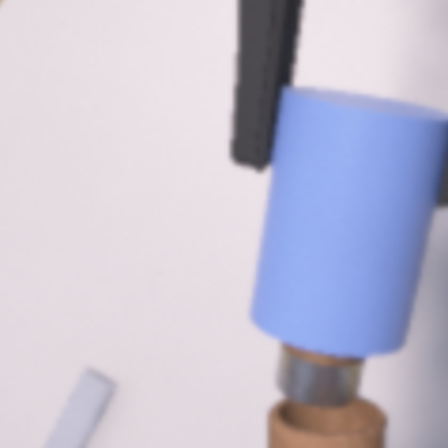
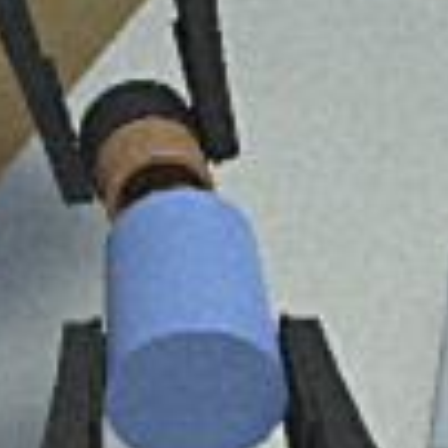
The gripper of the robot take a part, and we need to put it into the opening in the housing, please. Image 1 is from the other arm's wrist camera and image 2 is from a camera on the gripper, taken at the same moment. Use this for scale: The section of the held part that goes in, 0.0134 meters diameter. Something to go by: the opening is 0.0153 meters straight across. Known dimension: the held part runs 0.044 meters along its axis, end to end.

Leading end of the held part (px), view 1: (315, 390)
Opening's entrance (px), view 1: (327, 412)
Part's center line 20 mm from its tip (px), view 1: (338, 268)
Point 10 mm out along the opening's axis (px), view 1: (328, 352)
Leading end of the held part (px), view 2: (177, 216)
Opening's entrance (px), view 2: (161, 200)
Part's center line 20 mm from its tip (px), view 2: (184, 290)
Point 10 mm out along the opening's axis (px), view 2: (173, 234)
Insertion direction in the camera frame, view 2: [-0.18, -0.53, 0.83]
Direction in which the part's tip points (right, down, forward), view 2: [-0.03, -0.54, 0.84]
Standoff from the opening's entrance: 0.3 cm
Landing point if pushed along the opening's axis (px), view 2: (174, 207)
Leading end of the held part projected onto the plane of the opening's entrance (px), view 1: (315, 407)
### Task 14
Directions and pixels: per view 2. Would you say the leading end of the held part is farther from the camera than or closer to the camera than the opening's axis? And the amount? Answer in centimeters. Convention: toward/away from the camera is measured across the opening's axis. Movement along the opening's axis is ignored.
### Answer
0.2 cm farther
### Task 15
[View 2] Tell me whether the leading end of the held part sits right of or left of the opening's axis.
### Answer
Right
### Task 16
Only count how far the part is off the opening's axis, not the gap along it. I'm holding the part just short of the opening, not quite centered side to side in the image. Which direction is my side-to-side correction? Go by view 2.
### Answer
Leftward.
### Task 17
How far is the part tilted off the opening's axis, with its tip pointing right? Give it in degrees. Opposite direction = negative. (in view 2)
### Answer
8
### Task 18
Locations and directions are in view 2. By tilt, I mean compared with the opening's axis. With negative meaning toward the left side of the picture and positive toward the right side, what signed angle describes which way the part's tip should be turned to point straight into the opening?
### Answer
-8°
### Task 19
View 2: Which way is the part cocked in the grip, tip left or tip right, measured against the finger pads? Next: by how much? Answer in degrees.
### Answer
0°
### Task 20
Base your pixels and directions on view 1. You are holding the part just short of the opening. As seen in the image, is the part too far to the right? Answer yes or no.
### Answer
No
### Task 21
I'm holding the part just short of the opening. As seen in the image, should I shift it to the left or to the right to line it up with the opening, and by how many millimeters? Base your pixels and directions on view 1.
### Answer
To the right, 2 mm
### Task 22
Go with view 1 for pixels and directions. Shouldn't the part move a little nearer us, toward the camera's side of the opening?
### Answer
Yes
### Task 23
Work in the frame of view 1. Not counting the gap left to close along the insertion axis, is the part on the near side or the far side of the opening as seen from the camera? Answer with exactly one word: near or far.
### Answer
far
